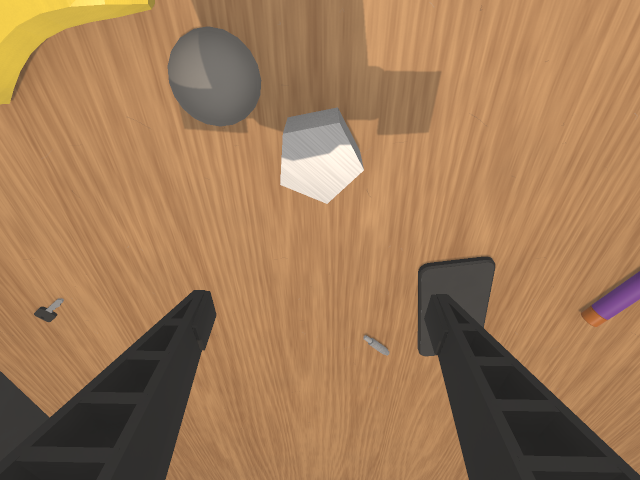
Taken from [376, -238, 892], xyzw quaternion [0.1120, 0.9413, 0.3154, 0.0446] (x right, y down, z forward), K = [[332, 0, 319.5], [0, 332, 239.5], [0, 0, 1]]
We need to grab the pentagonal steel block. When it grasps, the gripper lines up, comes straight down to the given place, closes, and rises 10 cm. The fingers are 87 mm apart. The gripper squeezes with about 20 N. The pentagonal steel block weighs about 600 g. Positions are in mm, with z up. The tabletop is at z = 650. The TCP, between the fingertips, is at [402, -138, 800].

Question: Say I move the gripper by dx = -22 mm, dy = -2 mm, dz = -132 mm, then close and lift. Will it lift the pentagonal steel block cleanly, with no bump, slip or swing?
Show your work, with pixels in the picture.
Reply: Open fingertips: [290, 156] and [412, 158]
Their height above the table: 18 mm
Way in: a finger hits the pentagonal steel block at [288, 175].
Answer: No.
